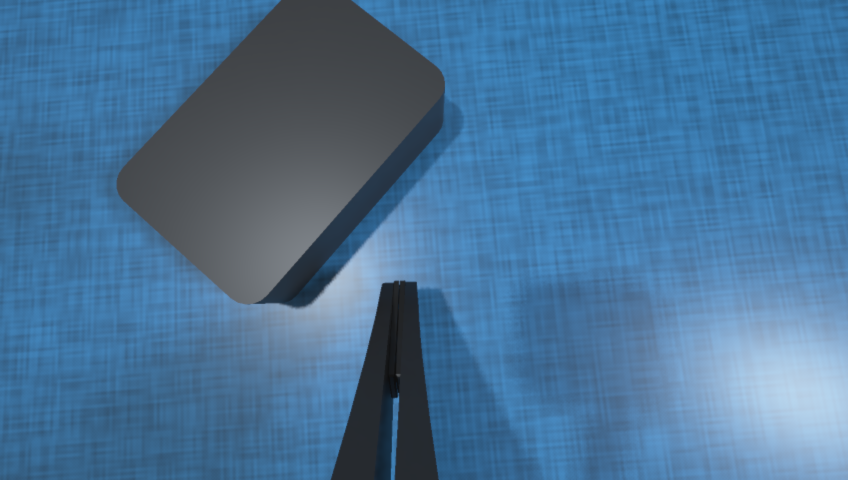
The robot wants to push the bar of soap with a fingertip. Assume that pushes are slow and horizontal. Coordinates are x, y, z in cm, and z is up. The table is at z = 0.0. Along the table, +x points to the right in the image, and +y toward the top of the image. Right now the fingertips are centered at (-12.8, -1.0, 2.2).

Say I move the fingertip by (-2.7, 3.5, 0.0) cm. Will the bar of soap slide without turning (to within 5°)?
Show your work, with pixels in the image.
The push goes from (400, 291) to (315, 177).
In the image, it goes mostly up.
The center of mass is at (295, 147). Projected to the push's height, it's at (287, 138).
The push's line passes through the center of mass.
Pushing up, through the center of mass, slides it with almost no turn.
Answer: Yes
